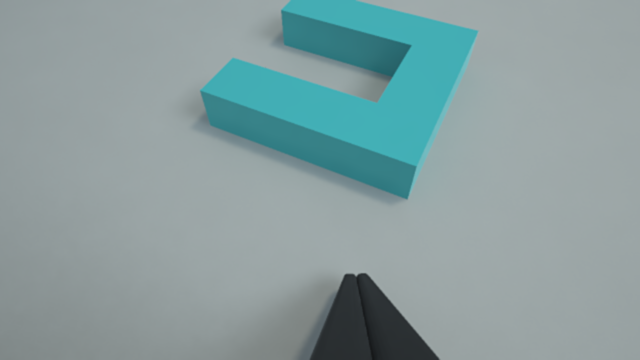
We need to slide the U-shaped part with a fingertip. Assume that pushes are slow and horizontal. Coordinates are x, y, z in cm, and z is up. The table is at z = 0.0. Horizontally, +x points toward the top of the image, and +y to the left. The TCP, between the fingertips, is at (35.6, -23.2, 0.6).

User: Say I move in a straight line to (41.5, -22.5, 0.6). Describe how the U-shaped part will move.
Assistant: It slides, and turns clockwise by about 5° (seen from above).

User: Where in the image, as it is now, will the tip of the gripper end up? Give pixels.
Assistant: (327, 131)

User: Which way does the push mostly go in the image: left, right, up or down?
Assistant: up

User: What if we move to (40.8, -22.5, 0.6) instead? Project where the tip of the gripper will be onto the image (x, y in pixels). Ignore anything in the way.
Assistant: (327, 145)
